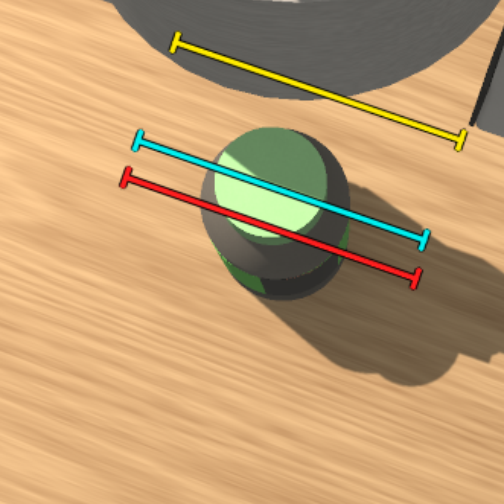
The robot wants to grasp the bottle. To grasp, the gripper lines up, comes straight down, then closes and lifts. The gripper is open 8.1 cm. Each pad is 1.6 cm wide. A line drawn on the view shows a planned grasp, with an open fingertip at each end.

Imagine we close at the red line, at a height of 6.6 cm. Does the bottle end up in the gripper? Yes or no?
Yes
